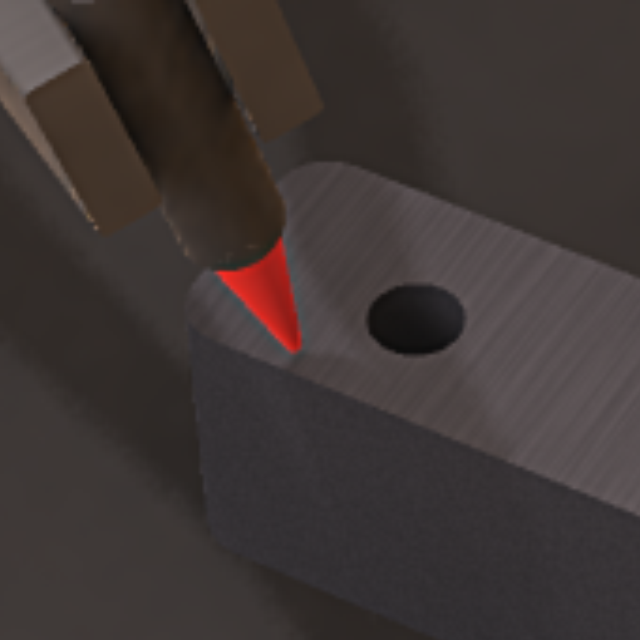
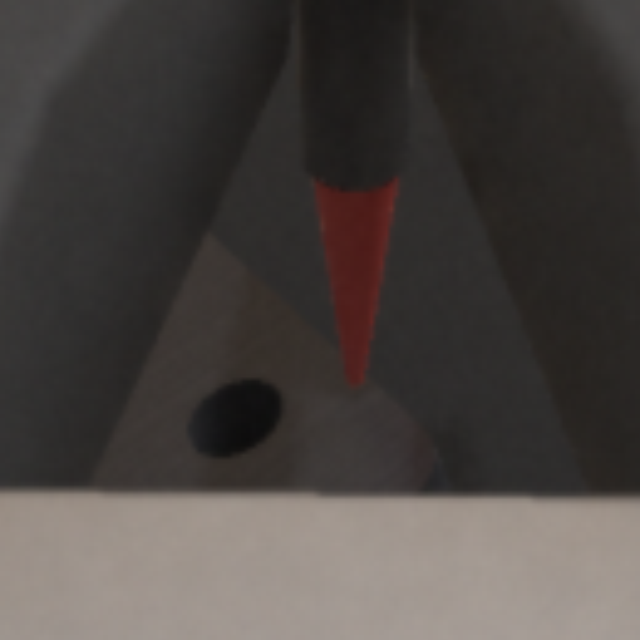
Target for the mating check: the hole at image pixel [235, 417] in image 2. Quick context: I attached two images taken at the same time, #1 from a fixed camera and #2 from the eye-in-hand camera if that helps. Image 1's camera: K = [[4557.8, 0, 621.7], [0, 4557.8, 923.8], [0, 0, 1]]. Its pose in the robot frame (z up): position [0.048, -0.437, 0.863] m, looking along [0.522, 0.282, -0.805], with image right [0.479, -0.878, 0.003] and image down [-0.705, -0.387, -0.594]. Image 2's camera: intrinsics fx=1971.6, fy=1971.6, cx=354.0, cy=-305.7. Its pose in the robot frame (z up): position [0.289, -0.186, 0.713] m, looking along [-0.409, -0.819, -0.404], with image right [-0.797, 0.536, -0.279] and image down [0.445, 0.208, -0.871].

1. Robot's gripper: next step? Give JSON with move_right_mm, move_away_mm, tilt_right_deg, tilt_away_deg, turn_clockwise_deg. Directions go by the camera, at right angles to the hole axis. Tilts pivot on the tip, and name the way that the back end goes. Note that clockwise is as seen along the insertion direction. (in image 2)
{"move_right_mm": -9.5, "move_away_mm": 3.6, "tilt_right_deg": -18, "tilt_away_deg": -4, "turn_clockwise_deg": 0}
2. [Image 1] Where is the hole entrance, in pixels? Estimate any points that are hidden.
[415, 319]
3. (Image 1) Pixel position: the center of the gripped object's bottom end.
[294, 344]
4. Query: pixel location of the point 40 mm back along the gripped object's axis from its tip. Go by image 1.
[155, 71]
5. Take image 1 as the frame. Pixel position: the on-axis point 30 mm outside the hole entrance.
[402, 29]
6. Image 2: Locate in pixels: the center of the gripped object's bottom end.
[355, 381]
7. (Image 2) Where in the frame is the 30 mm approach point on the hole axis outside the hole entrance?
[107, 113]
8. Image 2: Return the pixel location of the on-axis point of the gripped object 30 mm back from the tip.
[355, 21]
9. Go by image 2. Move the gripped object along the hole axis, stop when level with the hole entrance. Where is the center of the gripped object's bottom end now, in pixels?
[360, 395]
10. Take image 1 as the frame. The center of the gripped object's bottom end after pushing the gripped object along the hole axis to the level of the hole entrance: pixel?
[295, 358]
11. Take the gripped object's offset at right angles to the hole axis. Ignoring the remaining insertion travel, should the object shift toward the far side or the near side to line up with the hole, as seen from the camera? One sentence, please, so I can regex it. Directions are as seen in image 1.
It should shift toward the far side.
